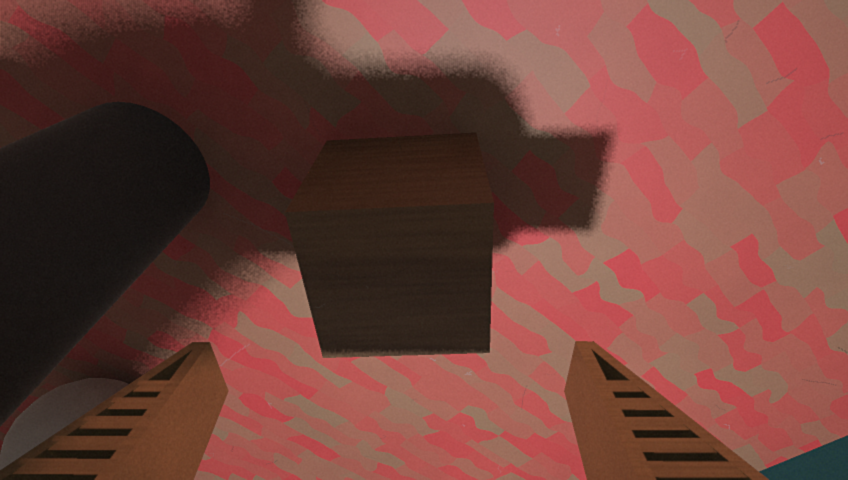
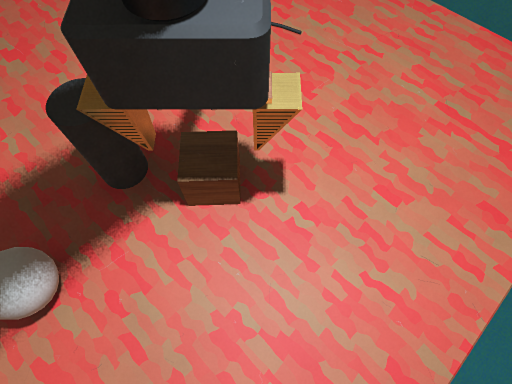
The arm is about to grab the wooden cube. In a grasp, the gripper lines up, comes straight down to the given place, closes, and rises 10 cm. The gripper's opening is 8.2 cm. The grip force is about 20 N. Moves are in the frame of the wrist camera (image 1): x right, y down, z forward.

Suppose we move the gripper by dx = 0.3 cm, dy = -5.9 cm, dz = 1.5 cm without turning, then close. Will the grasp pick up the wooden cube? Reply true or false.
false

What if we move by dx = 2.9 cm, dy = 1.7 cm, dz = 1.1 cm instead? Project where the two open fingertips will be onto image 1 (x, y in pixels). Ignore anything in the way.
[349, 420] and [668, 420]

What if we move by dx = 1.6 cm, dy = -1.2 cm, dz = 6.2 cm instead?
[338, 289] and [558, 288]

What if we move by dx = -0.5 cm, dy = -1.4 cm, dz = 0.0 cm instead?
[199, 306] and [548, 304]

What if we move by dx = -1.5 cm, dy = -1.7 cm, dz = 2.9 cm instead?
[216, 283] and [488, 281]

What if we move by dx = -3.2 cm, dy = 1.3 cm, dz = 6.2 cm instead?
[210, 354] and [429, 354]

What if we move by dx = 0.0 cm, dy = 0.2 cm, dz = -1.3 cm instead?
[191, 396] and [590, 397]

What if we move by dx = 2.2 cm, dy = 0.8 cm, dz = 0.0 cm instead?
[313, 399] and [665, 399]

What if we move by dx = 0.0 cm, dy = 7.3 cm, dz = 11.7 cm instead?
[327, 446] and [492, 447]
